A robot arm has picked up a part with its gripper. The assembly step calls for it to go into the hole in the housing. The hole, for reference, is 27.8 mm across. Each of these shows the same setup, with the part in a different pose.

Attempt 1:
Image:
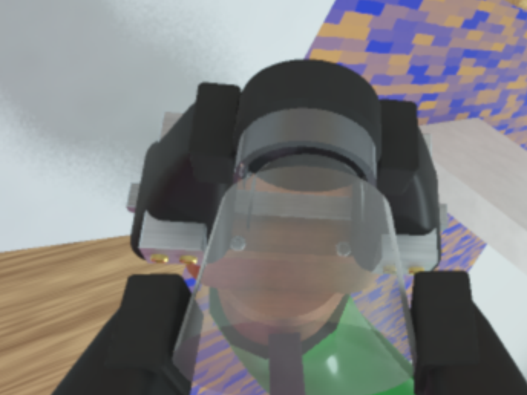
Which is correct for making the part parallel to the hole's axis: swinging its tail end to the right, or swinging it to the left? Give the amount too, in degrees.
Left, 0.4°
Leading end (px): (308, 186)

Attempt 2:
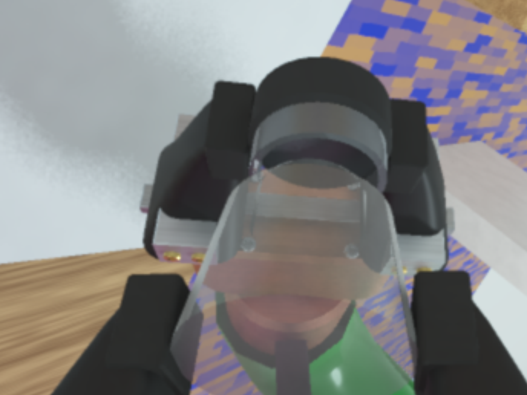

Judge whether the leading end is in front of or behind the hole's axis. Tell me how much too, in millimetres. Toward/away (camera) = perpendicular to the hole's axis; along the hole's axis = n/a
Behind, 1.5 mm

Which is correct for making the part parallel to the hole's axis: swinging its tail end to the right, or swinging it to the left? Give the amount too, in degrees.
Right, 0.9°
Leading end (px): (312, 195)

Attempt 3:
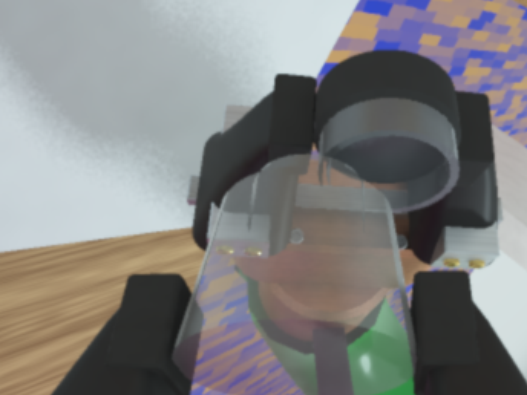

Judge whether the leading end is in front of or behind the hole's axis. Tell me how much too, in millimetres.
Behind, 1.6 mm

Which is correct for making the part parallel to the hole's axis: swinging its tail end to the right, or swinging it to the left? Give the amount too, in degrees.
0.0°
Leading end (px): (309, 186)

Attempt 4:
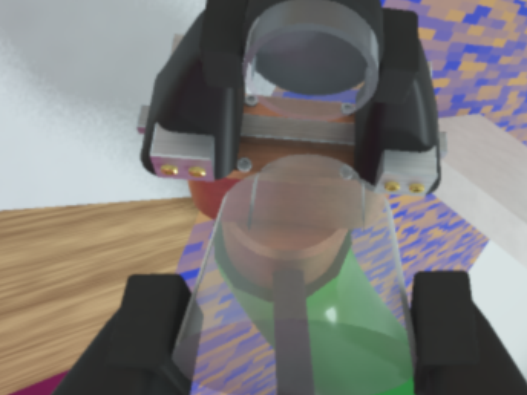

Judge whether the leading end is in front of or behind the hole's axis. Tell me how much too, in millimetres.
Behind, 10.7 mm

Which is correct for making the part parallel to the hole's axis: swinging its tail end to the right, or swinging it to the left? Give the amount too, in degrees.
0.0°
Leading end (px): (309, 186)

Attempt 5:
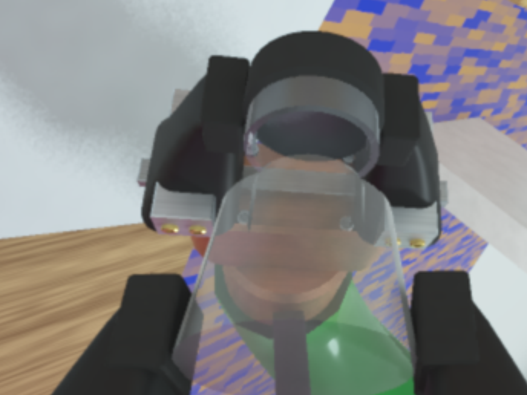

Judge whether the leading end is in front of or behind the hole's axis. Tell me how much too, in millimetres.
0.0 mm

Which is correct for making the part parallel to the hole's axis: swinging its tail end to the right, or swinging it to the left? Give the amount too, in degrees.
0.0°
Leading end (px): (309, 186)
